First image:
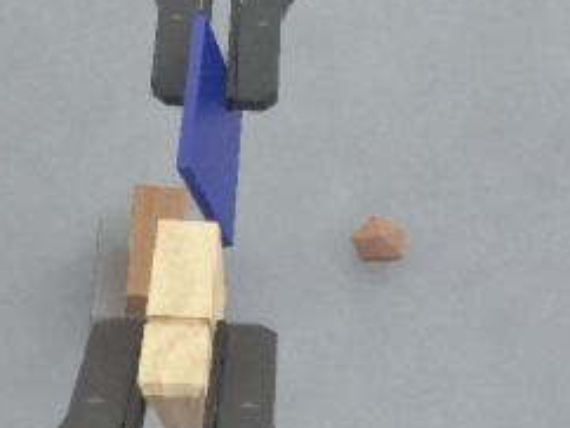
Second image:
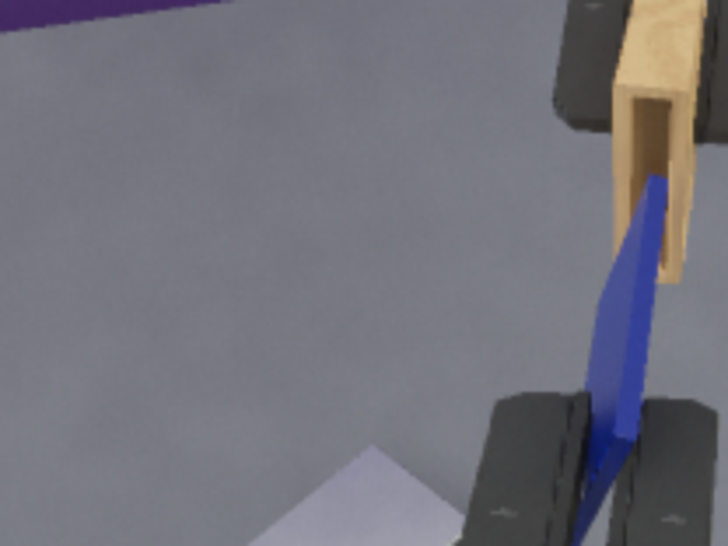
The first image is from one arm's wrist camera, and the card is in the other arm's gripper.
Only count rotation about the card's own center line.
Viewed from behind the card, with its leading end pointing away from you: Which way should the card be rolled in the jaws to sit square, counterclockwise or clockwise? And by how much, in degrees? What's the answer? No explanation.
Counterclockwise, 16°
